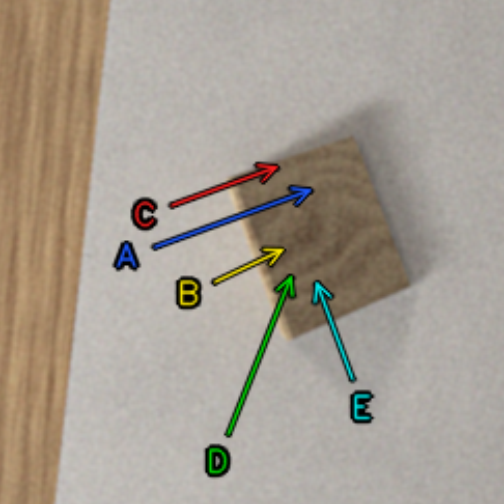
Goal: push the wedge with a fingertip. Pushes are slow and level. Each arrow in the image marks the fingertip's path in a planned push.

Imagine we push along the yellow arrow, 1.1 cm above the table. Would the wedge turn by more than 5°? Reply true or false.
false
